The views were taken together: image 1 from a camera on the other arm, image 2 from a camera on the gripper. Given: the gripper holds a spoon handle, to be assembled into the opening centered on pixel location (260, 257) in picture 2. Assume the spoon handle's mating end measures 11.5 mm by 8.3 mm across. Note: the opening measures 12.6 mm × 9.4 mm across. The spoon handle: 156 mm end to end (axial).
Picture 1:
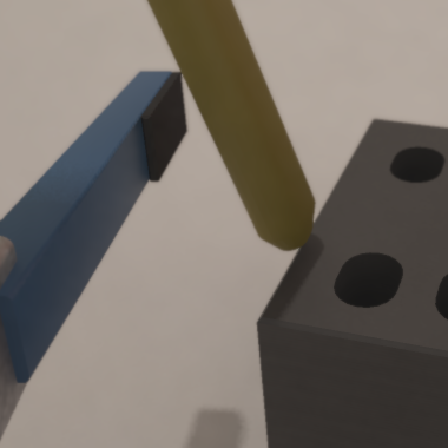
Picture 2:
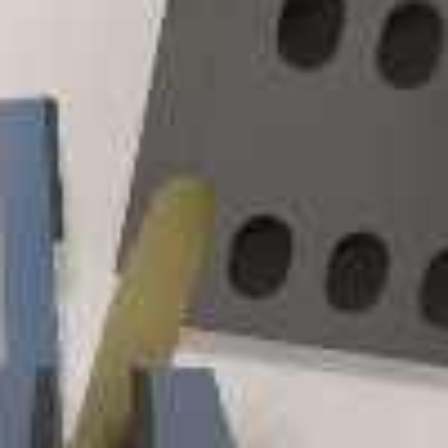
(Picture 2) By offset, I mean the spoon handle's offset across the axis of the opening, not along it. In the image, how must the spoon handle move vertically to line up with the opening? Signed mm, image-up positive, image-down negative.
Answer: -8 mm
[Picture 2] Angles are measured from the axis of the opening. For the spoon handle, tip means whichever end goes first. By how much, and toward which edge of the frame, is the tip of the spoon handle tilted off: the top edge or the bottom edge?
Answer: 3° toward the top edge
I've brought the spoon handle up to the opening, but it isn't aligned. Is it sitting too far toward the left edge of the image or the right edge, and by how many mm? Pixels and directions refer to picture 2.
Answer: The left edge, 12 mm
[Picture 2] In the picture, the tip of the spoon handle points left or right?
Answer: right
